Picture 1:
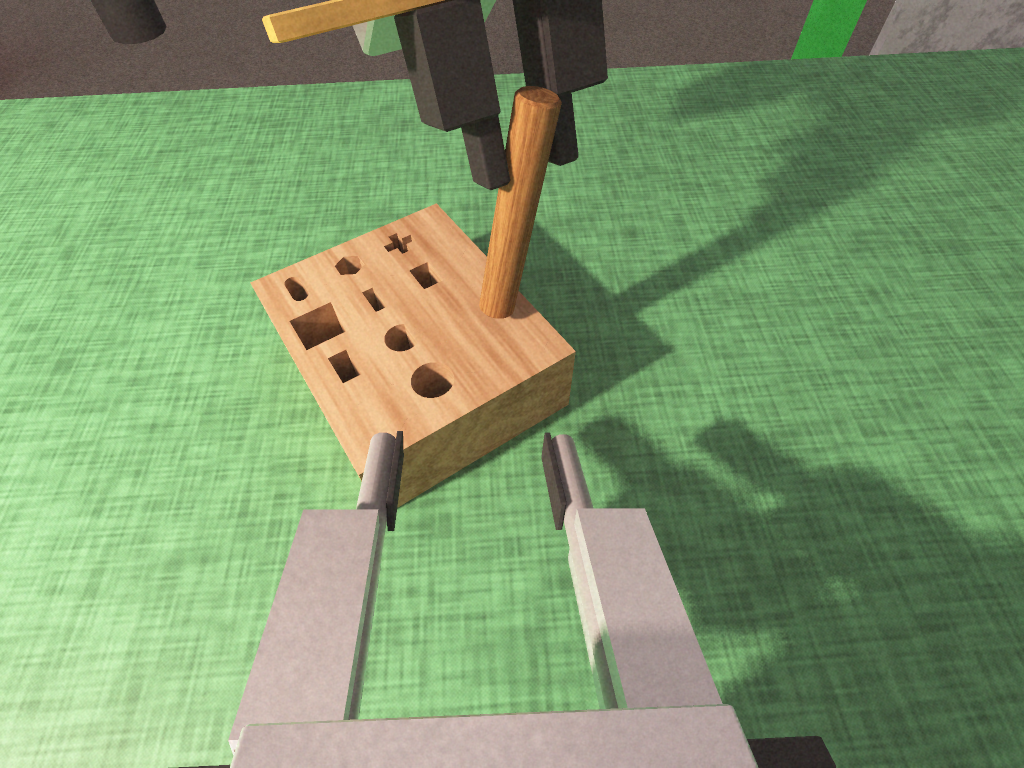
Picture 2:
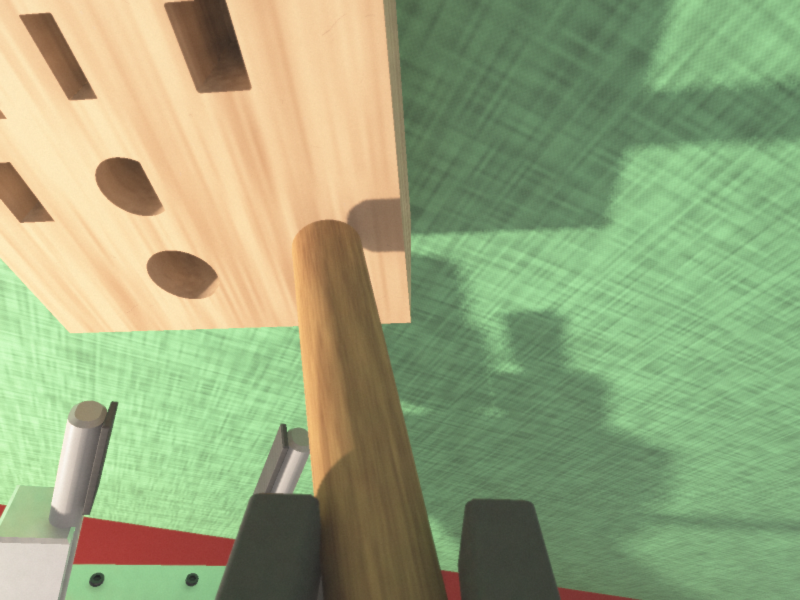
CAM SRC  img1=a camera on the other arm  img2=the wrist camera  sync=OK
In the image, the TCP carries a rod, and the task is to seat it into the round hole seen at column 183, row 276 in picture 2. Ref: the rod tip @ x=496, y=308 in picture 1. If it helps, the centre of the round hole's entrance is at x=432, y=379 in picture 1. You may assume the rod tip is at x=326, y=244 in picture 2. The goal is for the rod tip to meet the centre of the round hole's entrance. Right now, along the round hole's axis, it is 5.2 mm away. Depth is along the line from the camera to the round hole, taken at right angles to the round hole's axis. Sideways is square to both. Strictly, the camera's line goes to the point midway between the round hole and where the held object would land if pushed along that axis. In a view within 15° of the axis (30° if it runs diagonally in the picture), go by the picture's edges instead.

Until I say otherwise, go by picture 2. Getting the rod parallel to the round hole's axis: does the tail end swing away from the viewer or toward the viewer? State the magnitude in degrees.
7° away
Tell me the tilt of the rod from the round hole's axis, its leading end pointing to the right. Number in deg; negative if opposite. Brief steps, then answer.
Leading end at x=326, y=244
50 mm back along its center line: x=363, y=465
If it were straight, that would be at x=285, y=476
The difference has a component of 65.1 px to the right
At about 6.74 px/mm, that's 65.1 / 6.74 = 9.7 mm
Its tail end leans asin(9.7 / 50) = 11° that way, so its leading end points to the left
Answer: -11
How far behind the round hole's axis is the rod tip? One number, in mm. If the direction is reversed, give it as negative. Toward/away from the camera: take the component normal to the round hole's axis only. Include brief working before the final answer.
Picture 2: leading end at x=326, y=244, round hole at x=183, y=276
Picture 1: leading end at x=496, y=308, round hole at x=432, y=379
Let g be the gap along the axis, d the offset away from picture 2's camera, and s the offset to the right in picture 2
s ≈ 27.4 mm
In picture 2 it looks -17.0 mm out along the axis: 0.77 g + 0.63 d - 0.09 s = -17.0
In picture 1 it looks 23.1 mm out along the axis: 0.58 g - 0.8 d - 0.14 s = 23.1
Solving: g = 5.4 mm, d = -29.7 mm
Answer: -29.7
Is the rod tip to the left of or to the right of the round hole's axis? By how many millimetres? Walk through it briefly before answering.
Leading end at x=326, y=244, round hole at x=183, y=276
Gap along the axis ≈ 5.2 mm
Pushed straight in, it lands at x=329, y=228
Its miss has a component of 124.1 px to the right
Scale that way ≈ 4.53 px/mm
Offset = 124.1 / 4.53 = 27.4 mm
Answer: 27.4 mm right
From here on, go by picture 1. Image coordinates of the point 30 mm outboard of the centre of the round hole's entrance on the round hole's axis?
x=421, y=330
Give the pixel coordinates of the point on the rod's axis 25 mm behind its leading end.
x=506, y=259
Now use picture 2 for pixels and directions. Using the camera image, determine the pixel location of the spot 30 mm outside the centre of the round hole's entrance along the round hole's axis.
x=137, y=381
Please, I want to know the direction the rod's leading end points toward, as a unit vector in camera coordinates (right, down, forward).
[-0.21, -0.71, 0.67]
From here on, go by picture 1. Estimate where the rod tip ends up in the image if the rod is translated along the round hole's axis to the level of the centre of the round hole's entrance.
x=496, y=316
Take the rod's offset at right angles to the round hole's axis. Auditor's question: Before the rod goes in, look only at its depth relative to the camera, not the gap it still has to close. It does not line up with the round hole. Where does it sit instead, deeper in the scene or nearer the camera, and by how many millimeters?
Deeper in the scene, 28.1 mm
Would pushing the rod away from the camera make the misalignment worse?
Yes
